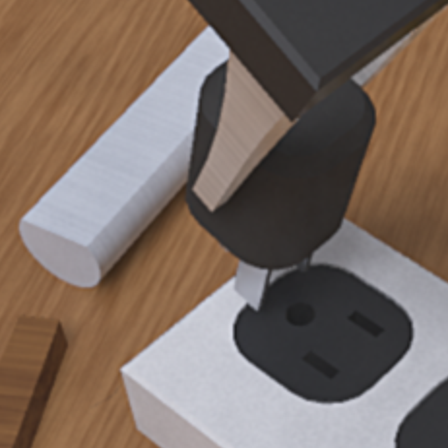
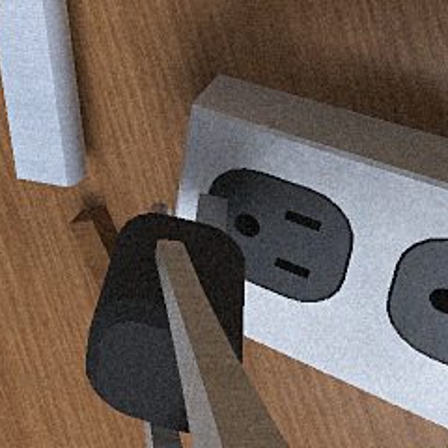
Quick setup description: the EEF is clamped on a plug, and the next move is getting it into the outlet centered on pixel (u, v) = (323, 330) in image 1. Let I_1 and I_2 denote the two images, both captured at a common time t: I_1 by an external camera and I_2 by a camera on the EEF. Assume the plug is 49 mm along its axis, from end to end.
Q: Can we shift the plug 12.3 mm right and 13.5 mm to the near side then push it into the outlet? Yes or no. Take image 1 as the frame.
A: No. Swing the plug's back end 11° left and 10° to the far side, pivoting on its leading end. Then make that move, and slide it straight in.
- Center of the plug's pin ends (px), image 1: (251, 262)
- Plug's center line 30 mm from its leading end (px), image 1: (274, 167)
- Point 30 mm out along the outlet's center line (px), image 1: (317, 219)
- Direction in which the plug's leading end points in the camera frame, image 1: [-0.21, 0.48, 0.85]
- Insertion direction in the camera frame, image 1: [0.00, 0.62, 0.79]
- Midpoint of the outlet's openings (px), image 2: (273, 235)
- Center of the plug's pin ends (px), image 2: (186, 216)
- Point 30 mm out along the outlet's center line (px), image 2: (232, 318)
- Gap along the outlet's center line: 5.6 mm
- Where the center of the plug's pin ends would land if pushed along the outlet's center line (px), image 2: (194, 204)
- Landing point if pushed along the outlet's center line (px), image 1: (254, 281)
